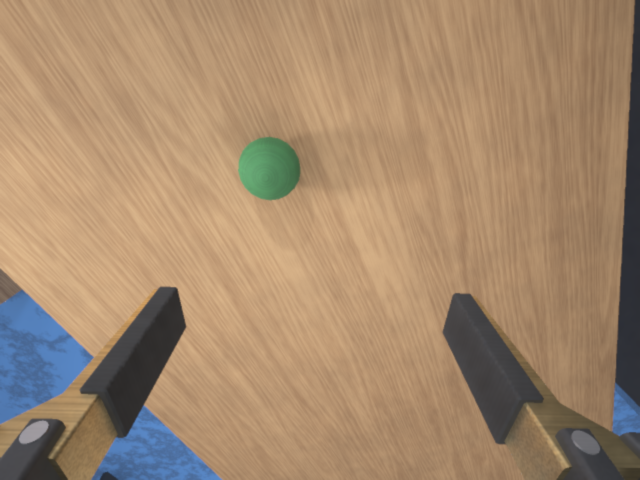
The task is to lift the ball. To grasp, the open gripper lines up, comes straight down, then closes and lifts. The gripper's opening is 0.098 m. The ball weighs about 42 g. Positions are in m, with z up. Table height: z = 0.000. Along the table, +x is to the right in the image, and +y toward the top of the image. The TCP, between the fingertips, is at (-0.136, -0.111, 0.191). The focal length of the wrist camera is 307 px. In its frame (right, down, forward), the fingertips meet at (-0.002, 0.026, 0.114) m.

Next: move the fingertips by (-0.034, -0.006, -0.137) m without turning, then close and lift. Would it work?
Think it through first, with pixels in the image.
Open fingertips: (211, 197) and (337, 201)
Their height above the table: 0.053 m
Way in: clear.
Between the pads: nothing. They close 0.004 m short of it.
Answer: No
